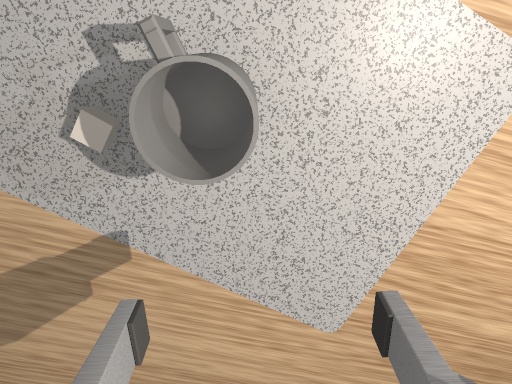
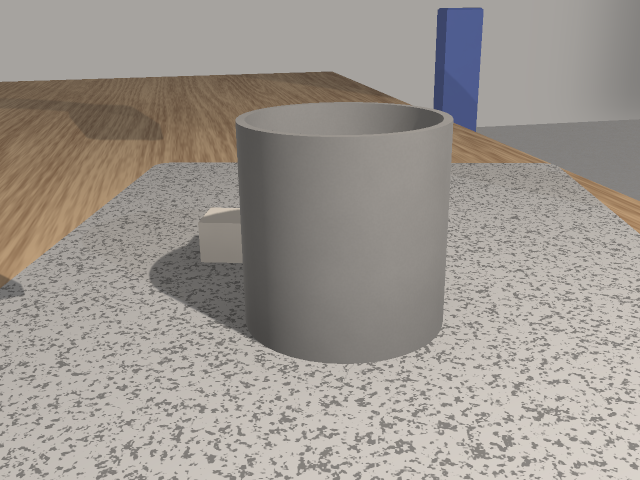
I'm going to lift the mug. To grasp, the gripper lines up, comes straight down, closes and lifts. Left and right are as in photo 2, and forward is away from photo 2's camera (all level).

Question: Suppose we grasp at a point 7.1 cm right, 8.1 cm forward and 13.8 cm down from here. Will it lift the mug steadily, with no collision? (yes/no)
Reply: yes
